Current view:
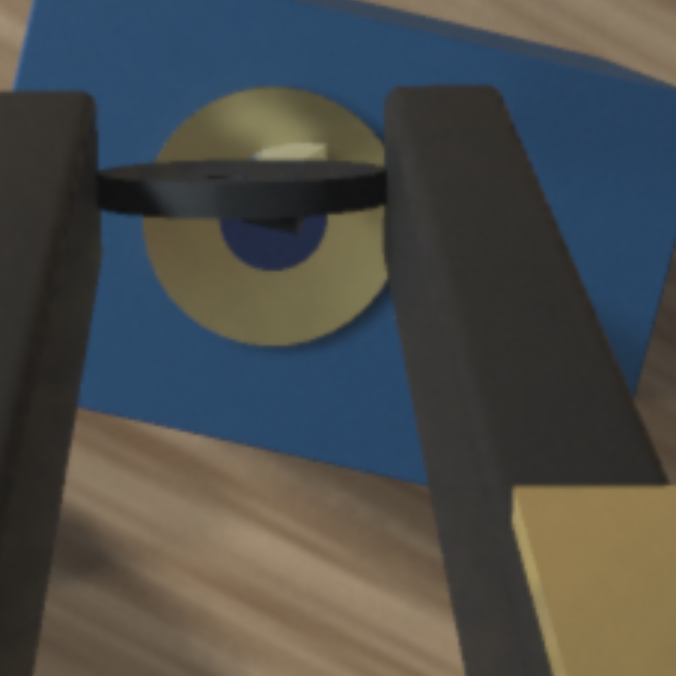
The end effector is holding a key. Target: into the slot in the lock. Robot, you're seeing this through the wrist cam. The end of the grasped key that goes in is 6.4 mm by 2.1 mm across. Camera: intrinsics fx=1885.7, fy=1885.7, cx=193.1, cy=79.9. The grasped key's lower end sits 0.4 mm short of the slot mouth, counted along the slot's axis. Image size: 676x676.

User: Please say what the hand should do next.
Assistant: Swing the key's tail end 12° to the right and 4° toward the bottom of the picture, pivoting on its leading end. Roll it 15° clockwise, as seen from its tail end. Shift the key 3 mm to the left and 8 mm toward the bottom of the picture. Then guide it straight in.

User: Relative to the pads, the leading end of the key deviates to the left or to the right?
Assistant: Right
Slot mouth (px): (273, 217)
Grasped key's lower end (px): (301, 152)
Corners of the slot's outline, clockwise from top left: (246, 199), (305, 213), (300, 235), (241, 221)
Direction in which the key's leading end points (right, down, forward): [0.18, -0.04, 0.98]
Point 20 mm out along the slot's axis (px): (287, 252)
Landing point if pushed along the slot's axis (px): (301, 152)
